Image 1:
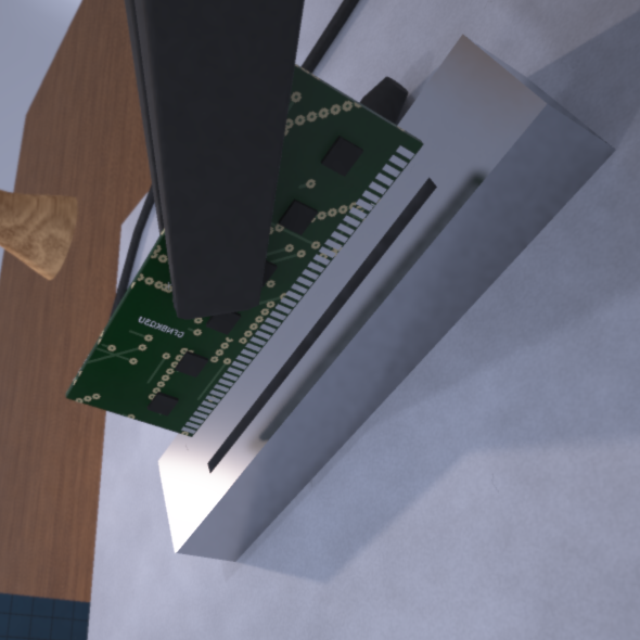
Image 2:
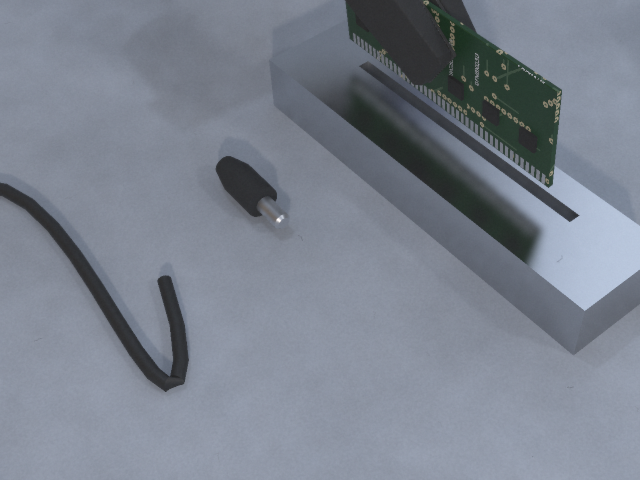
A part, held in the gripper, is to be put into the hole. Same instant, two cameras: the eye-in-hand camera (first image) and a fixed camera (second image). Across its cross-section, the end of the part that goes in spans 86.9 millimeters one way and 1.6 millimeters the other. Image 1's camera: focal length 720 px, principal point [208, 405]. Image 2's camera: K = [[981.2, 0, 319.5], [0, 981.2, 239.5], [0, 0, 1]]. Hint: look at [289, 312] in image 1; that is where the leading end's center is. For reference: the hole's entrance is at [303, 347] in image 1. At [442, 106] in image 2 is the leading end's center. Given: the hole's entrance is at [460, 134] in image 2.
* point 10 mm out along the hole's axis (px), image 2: [462, 108]
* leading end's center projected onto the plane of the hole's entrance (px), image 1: [317, 322]

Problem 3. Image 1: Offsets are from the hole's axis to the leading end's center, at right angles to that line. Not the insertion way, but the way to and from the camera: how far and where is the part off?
1.7 mm too close to the camera

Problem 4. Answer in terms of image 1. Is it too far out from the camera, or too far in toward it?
Too far in toward the camera, 1.7 mm.

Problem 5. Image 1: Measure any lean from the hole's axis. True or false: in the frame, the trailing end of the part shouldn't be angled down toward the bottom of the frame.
False

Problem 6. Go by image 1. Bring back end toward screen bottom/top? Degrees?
Toward screen bottom, 3°
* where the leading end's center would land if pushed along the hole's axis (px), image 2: [441, 126]

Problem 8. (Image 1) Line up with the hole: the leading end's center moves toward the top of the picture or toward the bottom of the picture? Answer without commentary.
down
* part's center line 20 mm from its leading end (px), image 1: [211, 278]

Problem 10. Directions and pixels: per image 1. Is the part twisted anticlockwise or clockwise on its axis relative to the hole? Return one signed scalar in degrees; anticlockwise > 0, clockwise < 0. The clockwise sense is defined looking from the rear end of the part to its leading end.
-2
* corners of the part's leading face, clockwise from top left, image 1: [414, 150], [417, 154], [196, 432], [195, 427]
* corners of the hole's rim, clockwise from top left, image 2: [358, 66], [368, 61], [579, 215], [569, 222]
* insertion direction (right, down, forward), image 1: [0.85, 0.23, 0.47]
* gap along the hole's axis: 7.9 mm
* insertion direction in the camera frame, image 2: [0.05, 0.66, 0.75]
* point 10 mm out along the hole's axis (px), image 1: [267, 335]

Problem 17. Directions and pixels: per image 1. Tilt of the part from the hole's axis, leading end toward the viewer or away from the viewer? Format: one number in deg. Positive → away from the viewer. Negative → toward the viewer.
-3

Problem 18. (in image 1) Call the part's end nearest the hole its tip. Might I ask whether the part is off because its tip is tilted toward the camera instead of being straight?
Yes
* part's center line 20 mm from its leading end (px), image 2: [441, 52]
